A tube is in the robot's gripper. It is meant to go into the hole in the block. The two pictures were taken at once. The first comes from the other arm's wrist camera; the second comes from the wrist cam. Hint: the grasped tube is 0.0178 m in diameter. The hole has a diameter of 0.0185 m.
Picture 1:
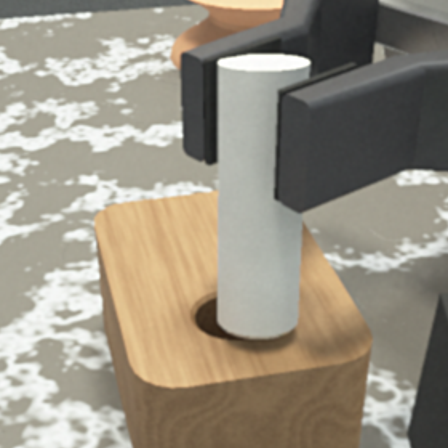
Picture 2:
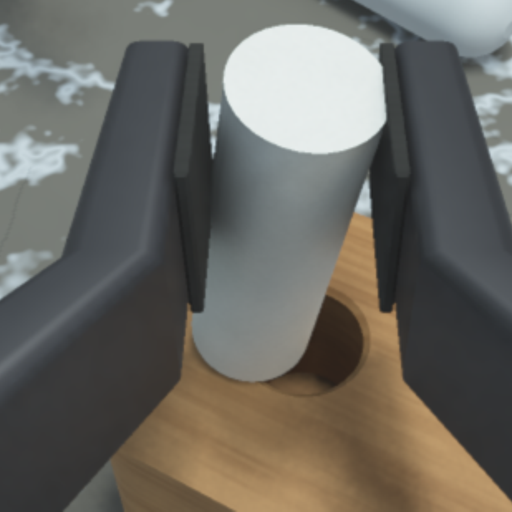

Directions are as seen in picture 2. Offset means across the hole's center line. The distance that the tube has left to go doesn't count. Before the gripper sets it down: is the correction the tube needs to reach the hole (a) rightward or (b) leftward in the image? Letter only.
a

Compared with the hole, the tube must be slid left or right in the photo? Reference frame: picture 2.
Right

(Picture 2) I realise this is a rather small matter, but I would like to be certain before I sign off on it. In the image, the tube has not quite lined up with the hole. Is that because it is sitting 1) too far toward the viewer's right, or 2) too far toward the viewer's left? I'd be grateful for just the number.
2

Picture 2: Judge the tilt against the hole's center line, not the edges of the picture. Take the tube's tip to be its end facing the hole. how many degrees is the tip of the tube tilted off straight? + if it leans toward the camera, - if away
-8°

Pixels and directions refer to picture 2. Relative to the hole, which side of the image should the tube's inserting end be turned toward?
Right
